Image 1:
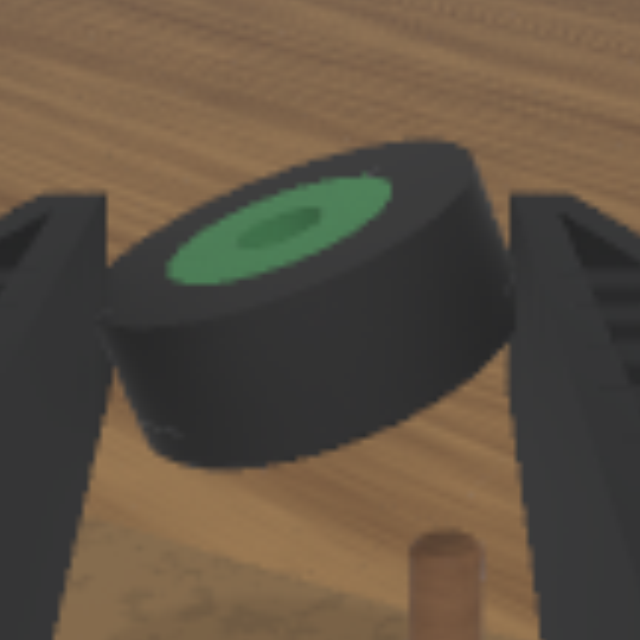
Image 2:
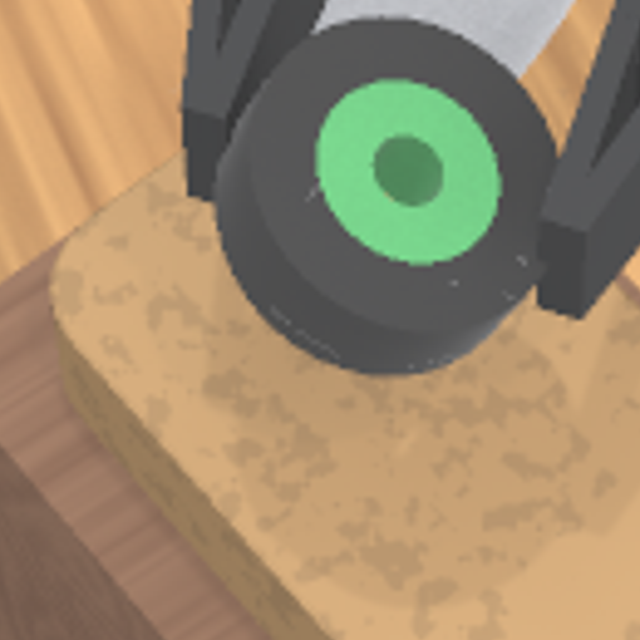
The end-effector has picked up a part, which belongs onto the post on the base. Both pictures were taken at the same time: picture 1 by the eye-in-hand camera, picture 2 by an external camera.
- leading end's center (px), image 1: (335, 369)
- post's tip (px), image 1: (447, 543)
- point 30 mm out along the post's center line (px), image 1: (452, 189)
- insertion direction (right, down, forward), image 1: [0.00, 0.99, 0.17]
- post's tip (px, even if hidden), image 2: (323, 167)
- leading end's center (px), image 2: (367, 220)
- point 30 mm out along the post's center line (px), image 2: (316, 11)
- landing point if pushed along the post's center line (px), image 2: (369, 275)
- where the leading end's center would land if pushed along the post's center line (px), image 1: (336, 486)
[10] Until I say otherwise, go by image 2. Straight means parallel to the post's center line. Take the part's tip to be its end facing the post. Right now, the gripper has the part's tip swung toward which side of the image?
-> Left
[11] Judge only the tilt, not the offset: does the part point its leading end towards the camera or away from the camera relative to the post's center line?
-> away
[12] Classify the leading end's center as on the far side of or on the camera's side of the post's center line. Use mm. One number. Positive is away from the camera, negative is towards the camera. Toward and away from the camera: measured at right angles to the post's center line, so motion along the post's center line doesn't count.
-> -13.0
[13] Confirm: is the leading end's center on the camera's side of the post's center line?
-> yes
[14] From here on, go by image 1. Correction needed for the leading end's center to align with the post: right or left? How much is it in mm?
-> 9.1 mm right
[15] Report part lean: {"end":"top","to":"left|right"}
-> {"end":"top","to":"left"}
